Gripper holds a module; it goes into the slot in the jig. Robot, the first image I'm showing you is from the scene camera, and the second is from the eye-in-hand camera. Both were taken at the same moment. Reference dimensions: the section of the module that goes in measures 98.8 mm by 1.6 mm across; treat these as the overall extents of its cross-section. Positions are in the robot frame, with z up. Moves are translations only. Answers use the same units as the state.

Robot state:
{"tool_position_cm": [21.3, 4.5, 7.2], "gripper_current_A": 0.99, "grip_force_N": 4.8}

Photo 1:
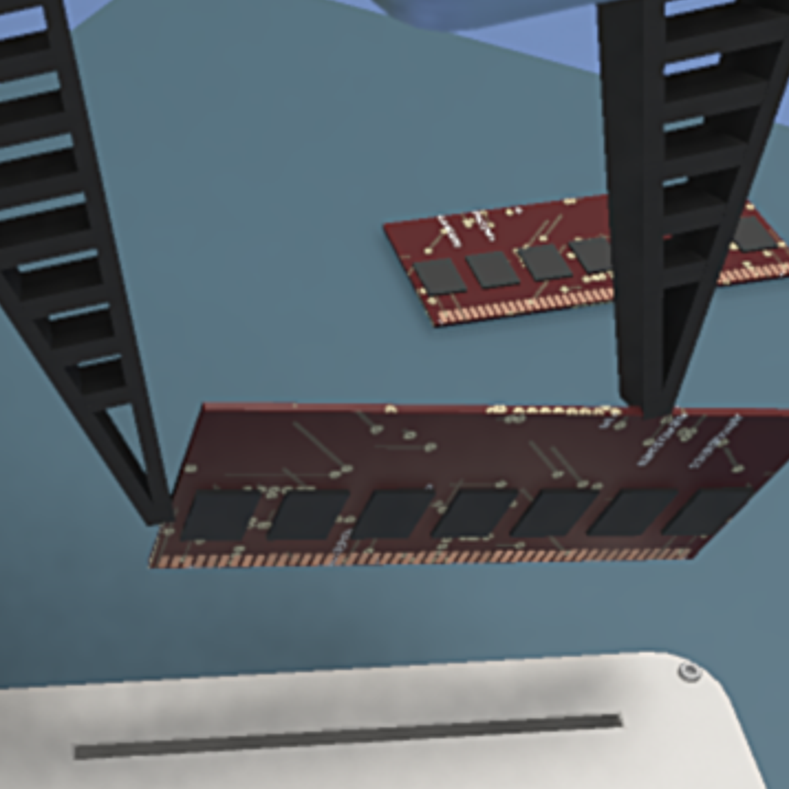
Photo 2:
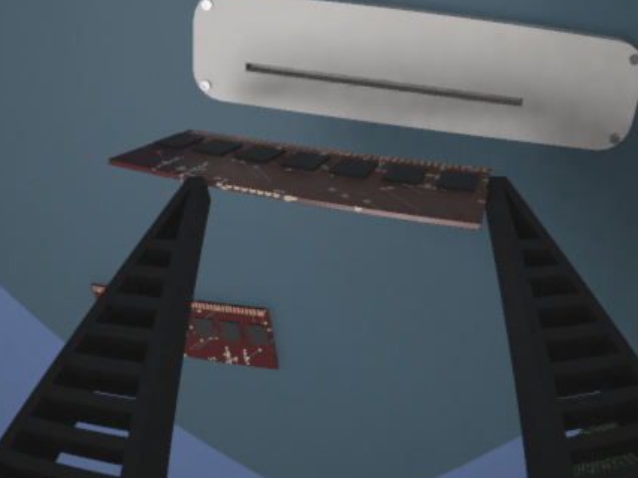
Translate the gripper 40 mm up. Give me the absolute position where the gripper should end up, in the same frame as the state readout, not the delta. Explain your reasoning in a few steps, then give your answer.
Now at [21.3, 4.5, 7.2]
Move by [0.0, 0.0, 4.0]
x: 21.3 + 0.0 = 21.3
y: 4.5 + 0.0 = 4.5
z: 7.2 + 4.0 = 11.2
So: [21.3, 4.5, 11.2]
